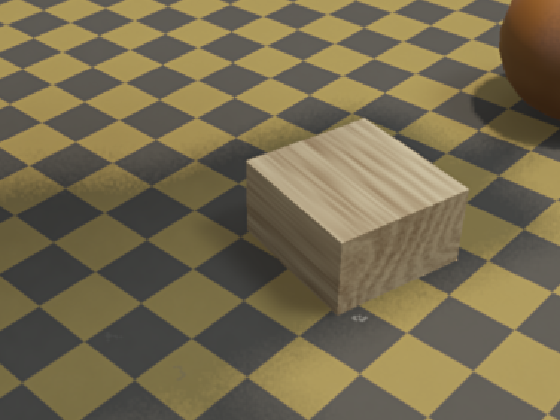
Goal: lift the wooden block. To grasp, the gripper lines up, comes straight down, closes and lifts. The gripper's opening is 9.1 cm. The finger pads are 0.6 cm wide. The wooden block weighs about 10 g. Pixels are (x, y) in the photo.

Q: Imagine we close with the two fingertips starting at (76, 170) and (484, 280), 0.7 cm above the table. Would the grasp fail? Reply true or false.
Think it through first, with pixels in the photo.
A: Way in: clear.
The fingers overlap it by 1.1 cm from their tips.
They only catch its edge, so the first finger pushes it aside.
Answer: true
